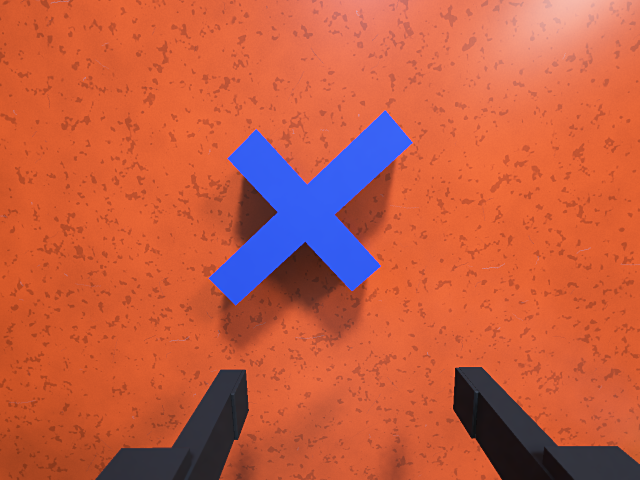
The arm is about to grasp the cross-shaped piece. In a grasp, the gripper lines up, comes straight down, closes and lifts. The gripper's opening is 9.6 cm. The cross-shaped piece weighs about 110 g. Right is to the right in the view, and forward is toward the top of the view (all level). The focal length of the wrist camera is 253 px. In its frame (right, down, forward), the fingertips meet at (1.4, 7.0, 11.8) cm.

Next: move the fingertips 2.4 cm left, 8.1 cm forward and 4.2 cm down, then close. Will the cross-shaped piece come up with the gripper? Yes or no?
Yes

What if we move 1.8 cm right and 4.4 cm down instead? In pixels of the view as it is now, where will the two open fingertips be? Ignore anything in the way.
(296, 340) and (446, 338)

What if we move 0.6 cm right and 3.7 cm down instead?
(276, 346) and (433, 344)

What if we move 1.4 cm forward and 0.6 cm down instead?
(250, 354) and (449, 352)

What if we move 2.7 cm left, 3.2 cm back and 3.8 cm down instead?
(225, 391) and (376, 390)

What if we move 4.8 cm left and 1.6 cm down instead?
(166, 367) and (346, 365)

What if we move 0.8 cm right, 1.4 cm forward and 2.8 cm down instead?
(276, 332) and (445, 330)

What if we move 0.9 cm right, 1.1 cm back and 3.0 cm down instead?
(277, 370) and (441, 368)
